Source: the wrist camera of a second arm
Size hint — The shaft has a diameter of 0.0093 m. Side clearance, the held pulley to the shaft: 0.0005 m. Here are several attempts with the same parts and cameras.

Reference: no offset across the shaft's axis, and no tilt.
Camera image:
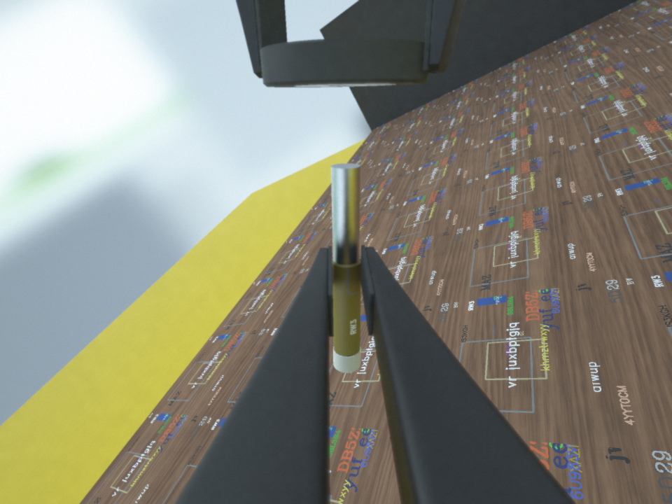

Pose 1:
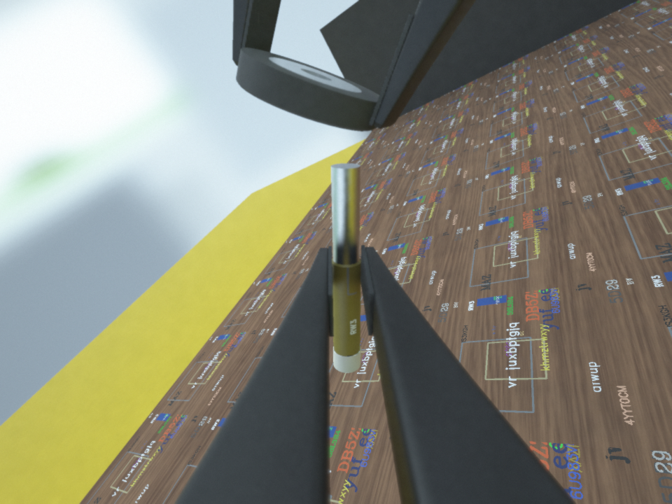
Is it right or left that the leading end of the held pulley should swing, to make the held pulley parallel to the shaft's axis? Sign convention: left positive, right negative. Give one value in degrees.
-19

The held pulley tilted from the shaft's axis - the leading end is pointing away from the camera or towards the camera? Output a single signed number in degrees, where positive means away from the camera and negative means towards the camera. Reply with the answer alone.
+8

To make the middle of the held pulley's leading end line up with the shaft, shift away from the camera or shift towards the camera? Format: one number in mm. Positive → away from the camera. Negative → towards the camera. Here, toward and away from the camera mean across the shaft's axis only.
-12.1

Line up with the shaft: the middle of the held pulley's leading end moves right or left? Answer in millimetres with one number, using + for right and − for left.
+11.4
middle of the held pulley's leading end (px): (308, 103)
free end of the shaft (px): (345, 165)
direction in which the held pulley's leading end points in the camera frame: [-0.32, 0.81, 0.49]

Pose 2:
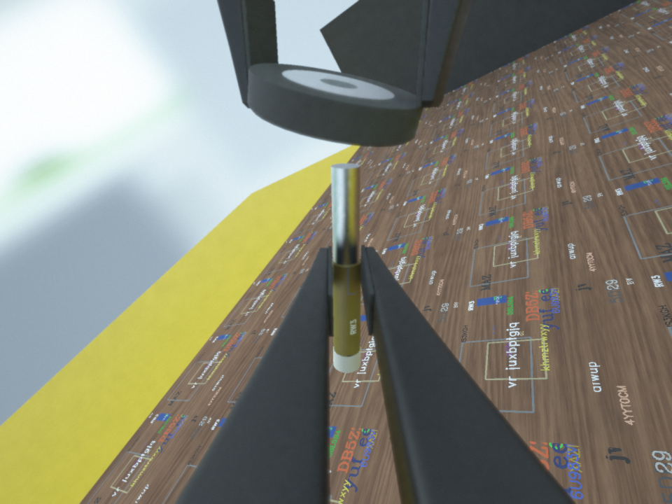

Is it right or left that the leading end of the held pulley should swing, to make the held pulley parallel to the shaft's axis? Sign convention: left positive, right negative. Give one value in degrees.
-11

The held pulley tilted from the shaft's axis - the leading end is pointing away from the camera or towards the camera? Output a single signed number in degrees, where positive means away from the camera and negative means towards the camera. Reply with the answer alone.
+10

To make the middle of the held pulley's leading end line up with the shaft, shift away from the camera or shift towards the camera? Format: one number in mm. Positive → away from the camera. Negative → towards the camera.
+7.8

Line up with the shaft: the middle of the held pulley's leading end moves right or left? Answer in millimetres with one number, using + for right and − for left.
+3.5
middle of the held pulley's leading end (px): (333, 118)
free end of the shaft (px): (345, 165)
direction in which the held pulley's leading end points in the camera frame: [-0.18, 0.82, 0.54]

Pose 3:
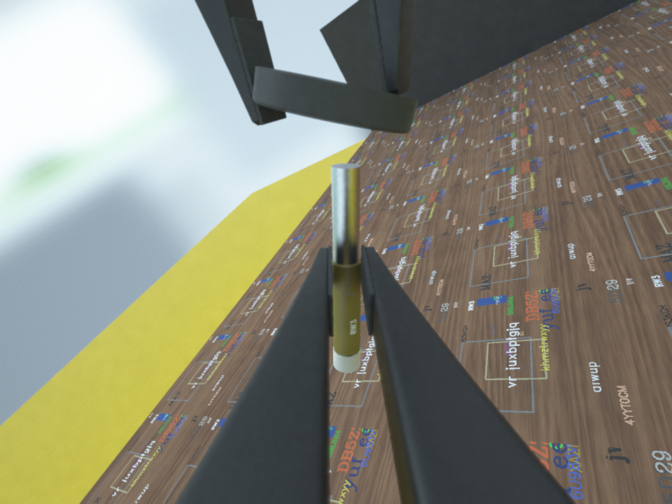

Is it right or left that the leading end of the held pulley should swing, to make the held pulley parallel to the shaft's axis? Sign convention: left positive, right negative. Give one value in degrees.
-12

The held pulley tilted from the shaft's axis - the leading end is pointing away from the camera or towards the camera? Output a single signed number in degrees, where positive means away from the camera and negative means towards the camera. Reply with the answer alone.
0

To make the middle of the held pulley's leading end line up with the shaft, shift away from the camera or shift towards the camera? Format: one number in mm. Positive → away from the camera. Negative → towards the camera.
+0.8

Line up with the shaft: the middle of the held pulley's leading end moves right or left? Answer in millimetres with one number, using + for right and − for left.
+3.8
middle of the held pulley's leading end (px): (332, 117)
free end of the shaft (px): (345, 165)
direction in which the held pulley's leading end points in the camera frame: [-0.19, 0.90, 0.39]

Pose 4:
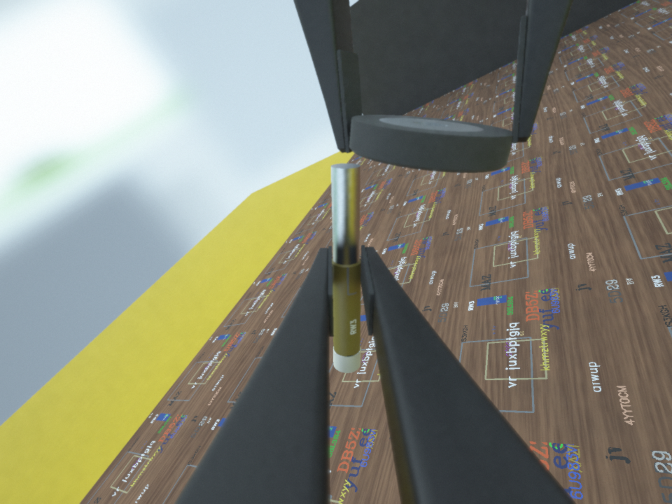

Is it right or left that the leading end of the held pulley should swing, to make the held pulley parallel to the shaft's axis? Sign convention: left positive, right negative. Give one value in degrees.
-5

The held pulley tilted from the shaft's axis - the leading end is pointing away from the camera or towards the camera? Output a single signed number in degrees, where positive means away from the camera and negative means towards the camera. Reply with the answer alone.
+1

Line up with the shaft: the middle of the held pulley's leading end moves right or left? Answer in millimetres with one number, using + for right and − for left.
-24.4
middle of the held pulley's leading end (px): (424, 154)
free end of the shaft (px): (345, 165)
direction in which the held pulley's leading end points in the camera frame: [-0.07, 0.90, 0.43]

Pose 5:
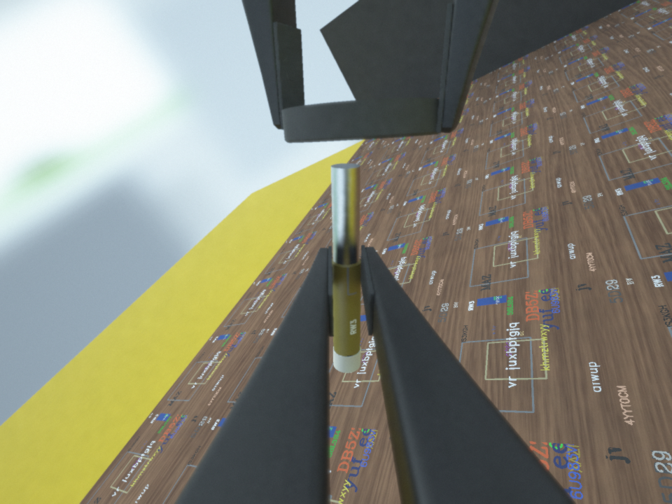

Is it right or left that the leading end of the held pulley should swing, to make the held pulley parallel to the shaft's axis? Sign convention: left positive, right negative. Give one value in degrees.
+2

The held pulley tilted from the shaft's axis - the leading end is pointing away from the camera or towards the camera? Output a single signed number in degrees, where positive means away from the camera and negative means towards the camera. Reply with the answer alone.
-5

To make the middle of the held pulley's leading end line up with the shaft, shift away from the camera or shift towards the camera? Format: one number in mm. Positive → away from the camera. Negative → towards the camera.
+0.2

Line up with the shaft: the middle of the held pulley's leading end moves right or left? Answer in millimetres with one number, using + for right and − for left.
-5.0
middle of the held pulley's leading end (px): (361, 138)
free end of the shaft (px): (345, 165)
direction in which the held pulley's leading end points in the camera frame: [0.06, 0.95, 0.31]

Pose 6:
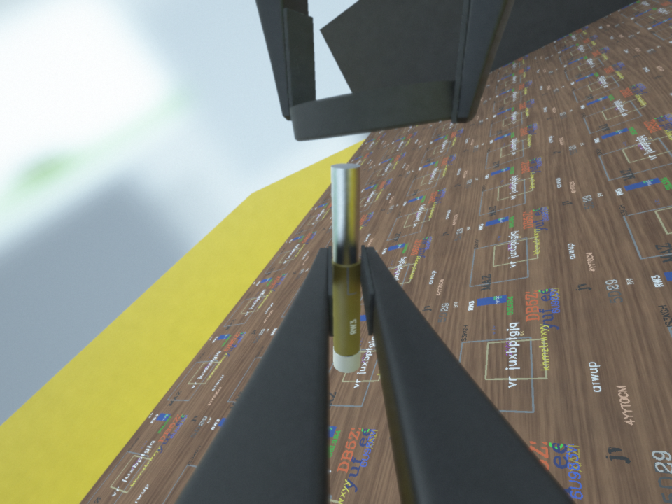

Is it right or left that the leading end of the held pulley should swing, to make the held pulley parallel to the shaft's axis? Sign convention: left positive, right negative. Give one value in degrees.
+7

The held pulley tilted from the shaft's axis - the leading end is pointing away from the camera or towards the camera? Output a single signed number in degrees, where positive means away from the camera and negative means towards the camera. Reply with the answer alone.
-4

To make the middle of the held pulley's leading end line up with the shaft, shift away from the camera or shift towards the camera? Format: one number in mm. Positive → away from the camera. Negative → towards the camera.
+3.8

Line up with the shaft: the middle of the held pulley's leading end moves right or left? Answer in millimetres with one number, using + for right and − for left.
-8.7
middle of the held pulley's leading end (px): (374, 130)
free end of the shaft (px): (345, 165)
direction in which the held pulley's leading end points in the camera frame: [0.14, 0.94, 0.32]

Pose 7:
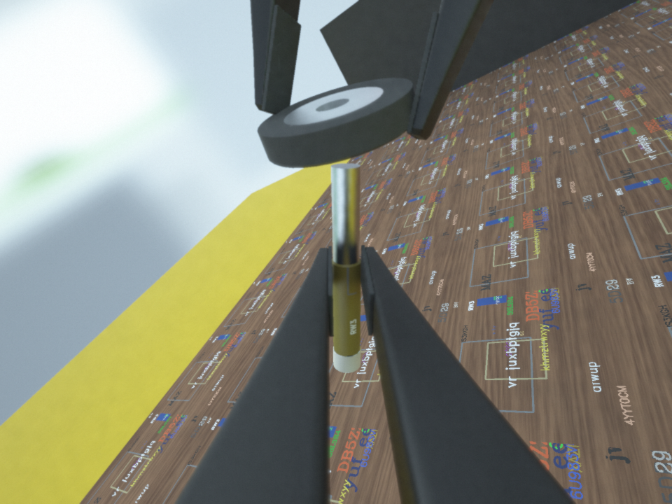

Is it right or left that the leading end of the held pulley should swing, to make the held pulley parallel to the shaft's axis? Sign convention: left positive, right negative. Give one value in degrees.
+14

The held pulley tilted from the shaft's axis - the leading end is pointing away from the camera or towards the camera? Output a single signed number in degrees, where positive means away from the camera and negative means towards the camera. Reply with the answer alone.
+11

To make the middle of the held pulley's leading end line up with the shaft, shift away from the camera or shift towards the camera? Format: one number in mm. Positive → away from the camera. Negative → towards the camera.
-0.6

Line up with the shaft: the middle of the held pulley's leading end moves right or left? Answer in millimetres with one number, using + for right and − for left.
+1.5
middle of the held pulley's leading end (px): (340, 134)
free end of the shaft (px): (345, 165)
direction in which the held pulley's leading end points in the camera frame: [0.27, 0.79, 0.55]
